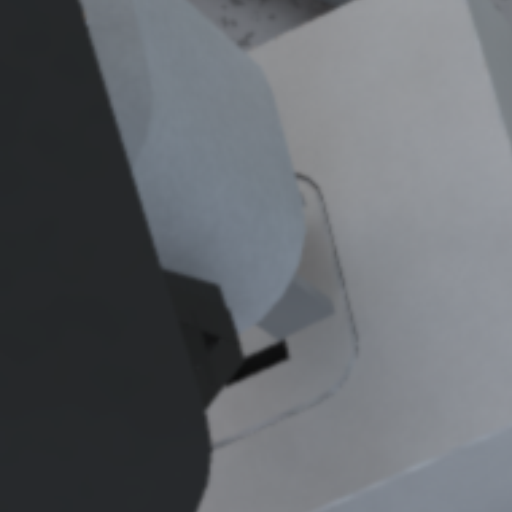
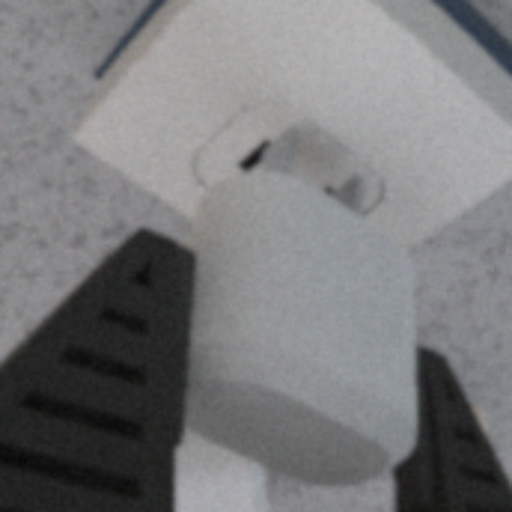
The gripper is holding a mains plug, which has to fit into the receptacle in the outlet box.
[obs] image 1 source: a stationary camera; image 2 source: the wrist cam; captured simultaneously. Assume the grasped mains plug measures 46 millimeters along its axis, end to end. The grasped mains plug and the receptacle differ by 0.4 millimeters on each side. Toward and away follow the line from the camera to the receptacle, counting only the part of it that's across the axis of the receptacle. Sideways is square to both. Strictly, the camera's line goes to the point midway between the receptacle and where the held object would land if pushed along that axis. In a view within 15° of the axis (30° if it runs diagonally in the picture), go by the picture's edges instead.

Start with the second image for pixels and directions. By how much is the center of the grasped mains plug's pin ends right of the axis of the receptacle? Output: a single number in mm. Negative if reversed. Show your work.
Tip at x=314, y=162, receptacle at x=288, y=179
Gap along the axis ≈ 2.3 mm
Pushed straight in, it lands at x=315, y=153
Its miss has a component of 24.1 px right
Scale that way ≈ 6.59 px/mm
Offset = 24.1 / 6.59 = 3.7 mm
=> 3.7
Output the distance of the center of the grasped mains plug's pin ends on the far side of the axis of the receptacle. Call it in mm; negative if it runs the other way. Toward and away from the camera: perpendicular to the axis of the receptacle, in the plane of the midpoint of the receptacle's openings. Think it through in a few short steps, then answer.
The second image: tip at x=314, y=162, receptacle at x=288, y=179
The first image: tip at x=292, y=267, receptacle at x=243, y=308
Let g be the gap along the axis, d the offset away from the second image's camera, and s the offset to the right in the second image
s ≈ 3.7 mm
In the second image it looks -3.0 mm out along the axis: 0.64 g + 0.77 d - 0.02 s = -3.0
In the first image it looks -6.0 mm across the axis (down is positive): 1.0 d - 0.06 s = -6.0
Solving: g = 2.4 mm, d = -5.8 mm
=> -5.8
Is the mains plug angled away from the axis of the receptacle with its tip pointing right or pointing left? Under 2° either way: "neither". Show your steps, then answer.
Tip at x=314, y=162
30 mm back along its center line: x=298, y=323
If it were straight, that would be at x=297, y=318
The difference has a component of 1.8 px right
At about 8.33 px/mm, that's 1.8 / 8.33 = 0.2 mm
Its rear end leans asin(0.2 / 30) = 0° that way
=> neither
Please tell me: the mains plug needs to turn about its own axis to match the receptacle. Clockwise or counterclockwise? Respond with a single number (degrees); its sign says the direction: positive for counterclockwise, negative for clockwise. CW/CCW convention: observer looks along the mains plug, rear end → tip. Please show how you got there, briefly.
Across its tip, its midline runs from x=277, y=136 to x=350, y=188
Matched to the receptacle, that would run from x=278, y=135 to x=349, y=188
So it's rolled about 1° counterclockwise
=> -1
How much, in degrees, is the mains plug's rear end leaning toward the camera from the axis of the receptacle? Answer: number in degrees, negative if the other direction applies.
-2
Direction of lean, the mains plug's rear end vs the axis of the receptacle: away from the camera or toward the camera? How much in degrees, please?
2° away
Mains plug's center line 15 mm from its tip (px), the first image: x=213, y=206
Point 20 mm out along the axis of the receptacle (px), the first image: x=136, y=224
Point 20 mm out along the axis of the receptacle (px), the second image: x=274, y=273
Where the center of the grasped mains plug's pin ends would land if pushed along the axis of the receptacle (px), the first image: x=303, y=276
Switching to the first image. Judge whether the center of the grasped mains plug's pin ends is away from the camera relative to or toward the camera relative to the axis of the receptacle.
Toward
